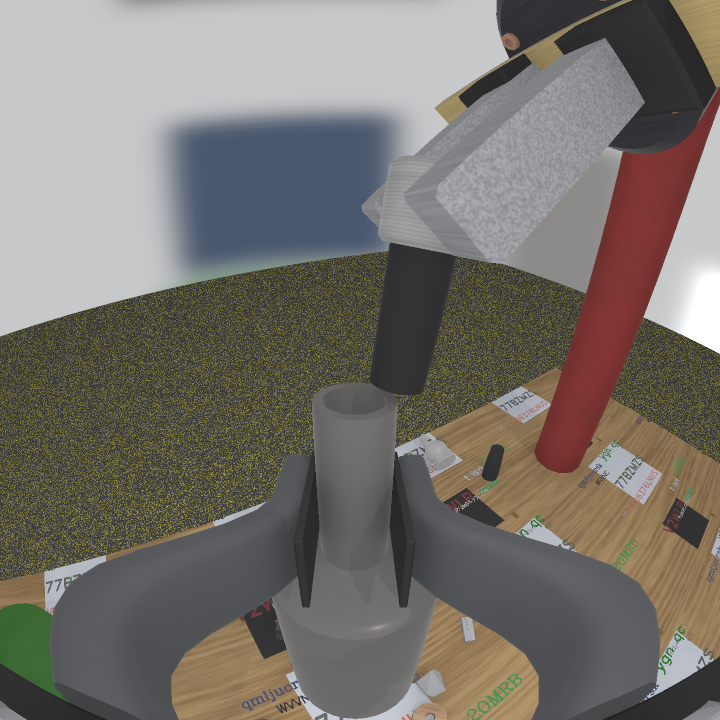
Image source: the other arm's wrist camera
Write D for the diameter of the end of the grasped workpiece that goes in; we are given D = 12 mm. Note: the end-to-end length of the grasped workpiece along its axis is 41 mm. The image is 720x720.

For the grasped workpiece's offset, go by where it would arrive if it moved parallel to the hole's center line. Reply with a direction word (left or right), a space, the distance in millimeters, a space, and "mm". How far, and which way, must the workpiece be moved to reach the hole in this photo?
left 8.1 mm
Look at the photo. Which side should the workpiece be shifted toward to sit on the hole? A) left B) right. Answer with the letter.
A
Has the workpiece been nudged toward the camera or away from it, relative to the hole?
Away from it
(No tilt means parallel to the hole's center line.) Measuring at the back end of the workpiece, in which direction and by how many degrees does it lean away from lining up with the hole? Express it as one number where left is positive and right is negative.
-9°
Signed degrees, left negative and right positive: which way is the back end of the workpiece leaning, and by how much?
+9°
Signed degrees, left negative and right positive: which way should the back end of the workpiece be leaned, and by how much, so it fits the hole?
-9°
